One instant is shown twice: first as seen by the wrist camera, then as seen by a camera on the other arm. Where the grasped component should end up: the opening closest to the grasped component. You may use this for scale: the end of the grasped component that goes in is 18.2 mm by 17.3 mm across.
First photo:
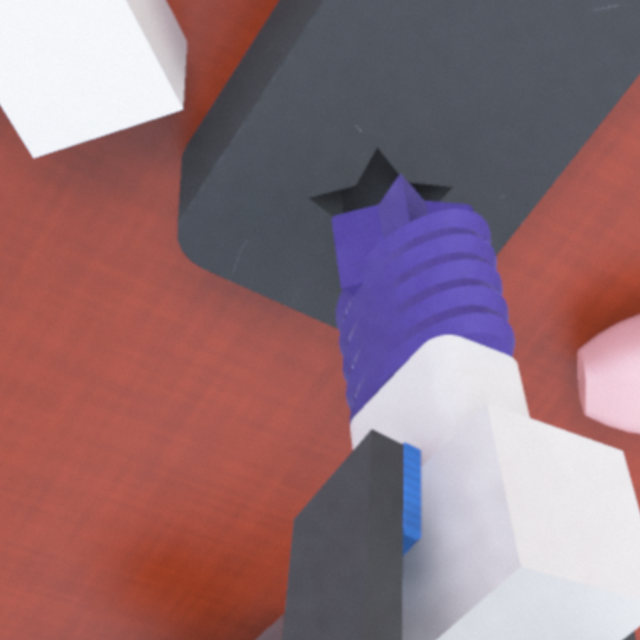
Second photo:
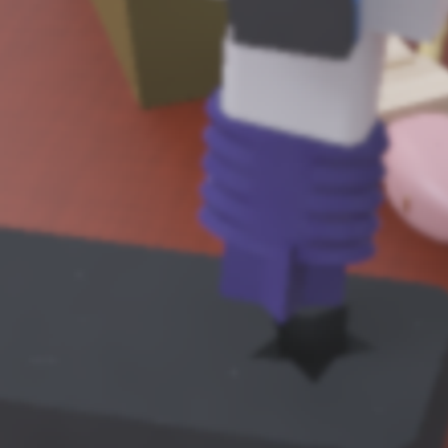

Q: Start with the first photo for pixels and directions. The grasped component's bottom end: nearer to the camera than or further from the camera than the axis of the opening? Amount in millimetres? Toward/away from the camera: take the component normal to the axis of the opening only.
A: Nearer, 3.6 mm
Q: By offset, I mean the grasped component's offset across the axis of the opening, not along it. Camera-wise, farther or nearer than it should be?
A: Nearer
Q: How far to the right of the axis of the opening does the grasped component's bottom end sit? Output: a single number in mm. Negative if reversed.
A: 2.4
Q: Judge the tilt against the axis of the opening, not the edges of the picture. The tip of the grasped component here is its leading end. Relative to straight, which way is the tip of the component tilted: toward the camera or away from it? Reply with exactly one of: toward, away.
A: toward
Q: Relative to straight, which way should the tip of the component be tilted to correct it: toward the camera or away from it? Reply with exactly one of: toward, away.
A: away
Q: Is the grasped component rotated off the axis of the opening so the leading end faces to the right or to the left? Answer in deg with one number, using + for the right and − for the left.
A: -1
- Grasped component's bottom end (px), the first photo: (402, 225)
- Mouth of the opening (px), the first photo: (382, 212)
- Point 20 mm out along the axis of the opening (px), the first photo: (393, 297)
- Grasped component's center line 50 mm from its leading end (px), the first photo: (458, 535)
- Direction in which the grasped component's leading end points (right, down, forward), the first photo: [-0.22, -0.76, 0.61]
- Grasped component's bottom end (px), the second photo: (280, 290)
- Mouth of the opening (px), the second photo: (312, 340)
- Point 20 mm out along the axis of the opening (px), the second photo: (305, 235)
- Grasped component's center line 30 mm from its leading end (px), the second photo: (300, 110)
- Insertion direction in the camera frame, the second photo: [0.01, 0.74, 0.68]
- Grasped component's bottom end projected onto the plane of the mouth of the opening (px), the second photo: (284, 338)
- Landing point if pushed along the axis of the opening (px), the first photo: (397, 187)
